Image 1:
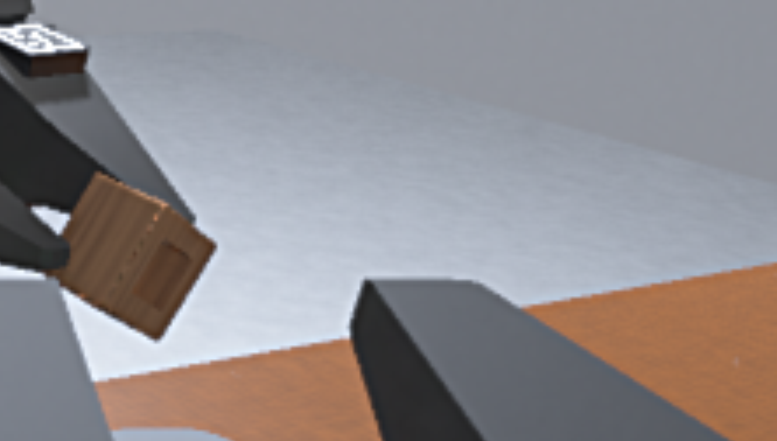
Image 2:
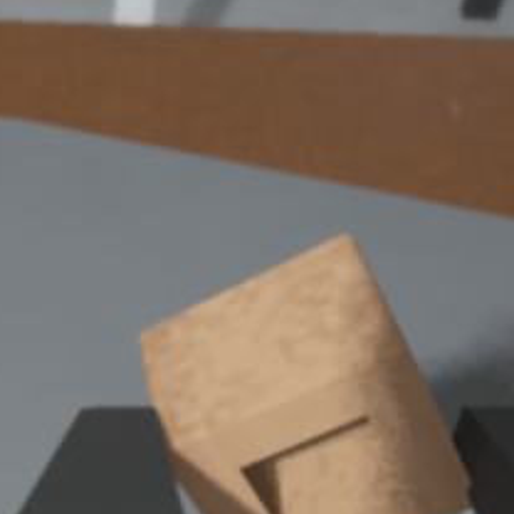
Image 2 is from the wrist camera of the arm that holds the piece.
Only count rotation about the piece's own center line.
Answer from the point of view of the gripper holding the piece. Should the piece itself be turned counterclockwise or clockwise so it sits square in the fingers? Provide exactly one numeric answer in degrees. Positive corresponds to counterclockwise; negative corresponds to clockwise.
-32
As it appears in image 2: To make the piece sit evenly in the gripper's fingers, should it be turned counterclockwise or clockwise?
Clockwise
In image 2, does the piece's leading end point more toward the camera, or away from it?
Away
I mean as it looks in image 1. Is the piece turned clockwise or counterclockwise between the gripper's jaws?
Clockwise
